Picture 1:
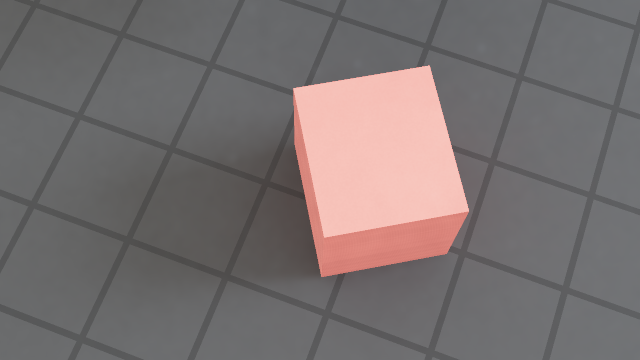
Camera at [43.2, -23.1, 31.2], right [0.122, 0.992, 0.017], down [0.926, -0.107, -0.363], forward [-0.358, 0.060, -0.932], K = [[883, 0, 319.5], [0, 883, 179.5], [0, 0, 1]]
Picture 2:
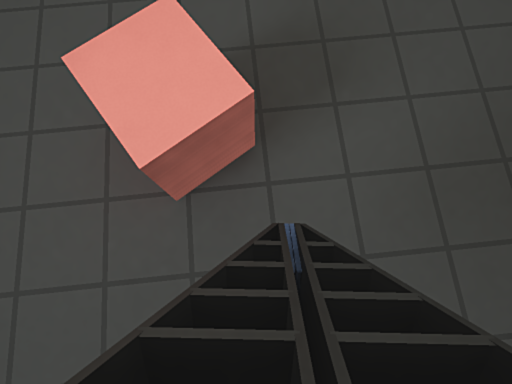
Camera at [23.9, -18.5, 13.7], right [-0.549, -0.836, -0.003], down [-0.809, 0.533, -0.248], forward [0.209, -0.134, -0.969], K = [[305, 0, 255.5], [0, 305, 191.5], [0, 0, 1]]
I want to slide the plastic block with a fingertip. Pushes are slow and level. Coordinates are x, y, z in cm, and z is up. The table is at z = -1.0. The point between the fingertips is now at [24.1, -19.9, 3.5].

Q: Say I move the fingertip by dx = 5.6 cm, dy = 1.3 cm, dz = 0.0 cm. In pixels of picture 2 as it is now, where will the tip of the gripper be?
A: [171, 130]

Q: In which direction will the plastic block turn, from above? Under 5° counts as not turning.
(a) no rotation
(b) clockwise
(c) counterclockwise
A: b

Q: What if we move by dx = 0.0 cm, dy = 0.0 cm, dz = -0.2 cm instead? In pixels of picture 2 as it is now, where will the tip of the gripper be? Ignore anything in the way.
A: [287, 241]

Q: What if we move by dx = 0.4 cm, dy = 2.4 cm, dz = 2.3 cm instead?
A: [209, 270]

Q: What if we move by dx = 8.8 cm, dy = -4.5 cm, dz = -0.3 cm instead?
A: [255, 6]

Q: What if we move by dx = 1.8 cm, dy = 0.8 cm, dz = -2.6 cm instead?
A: [241, 222]
